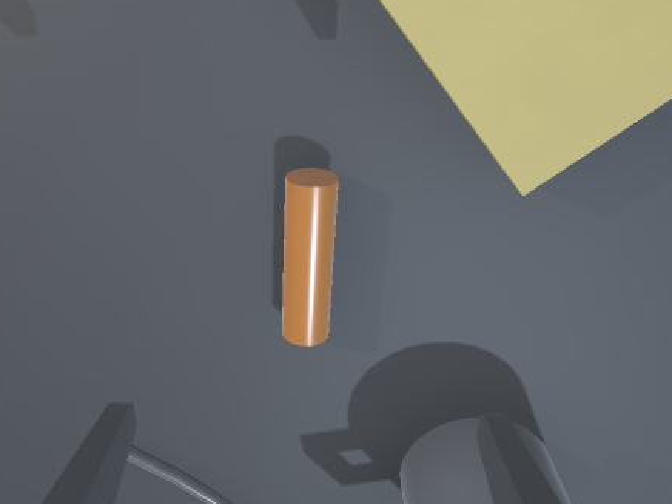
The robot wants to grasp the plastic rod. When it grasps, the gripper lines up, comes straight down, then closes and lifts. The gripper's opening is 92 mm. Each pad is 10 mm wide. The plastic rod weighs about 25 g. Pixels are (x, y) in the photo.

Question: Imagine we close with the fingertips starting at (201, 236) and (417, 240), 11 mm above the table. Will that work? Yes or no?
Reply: Yes
